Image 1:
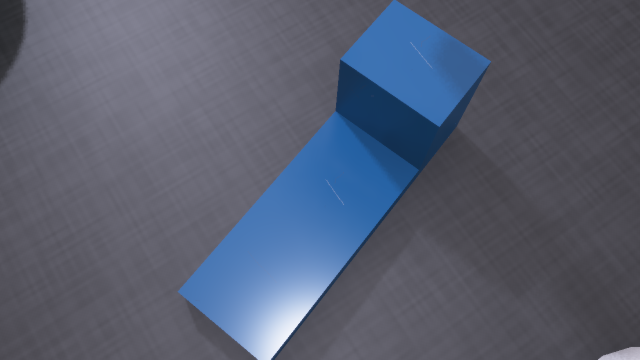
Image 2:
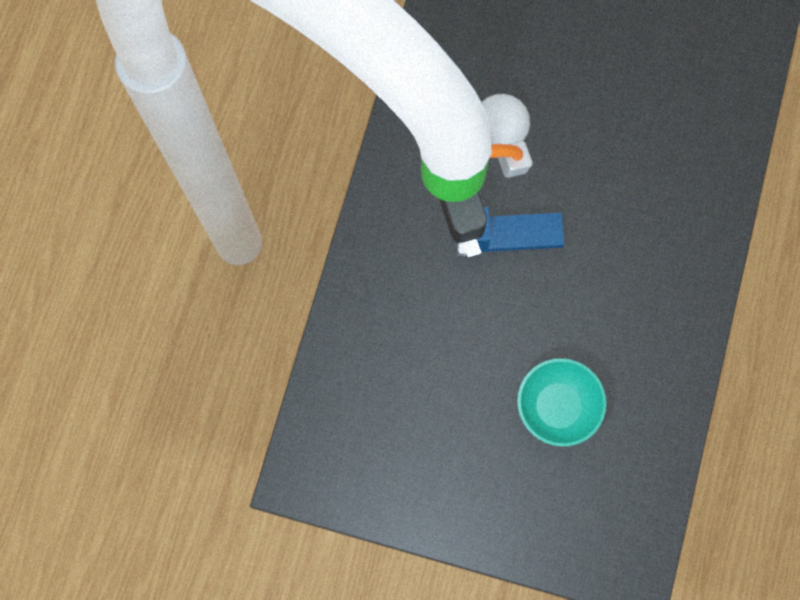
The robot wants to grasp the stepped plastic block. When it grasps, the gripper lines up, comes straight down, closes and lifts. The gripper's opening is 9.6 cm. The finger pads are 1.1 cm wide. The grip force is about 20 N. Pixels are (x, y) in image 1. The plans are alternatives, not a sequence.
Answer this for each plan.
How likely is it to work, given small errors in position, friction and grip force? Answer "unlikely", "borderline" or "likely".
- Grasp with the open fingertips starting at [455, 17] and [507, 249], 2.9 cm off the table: unlikely
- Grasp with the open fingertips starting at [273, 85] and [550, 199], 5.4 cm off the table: unlikely
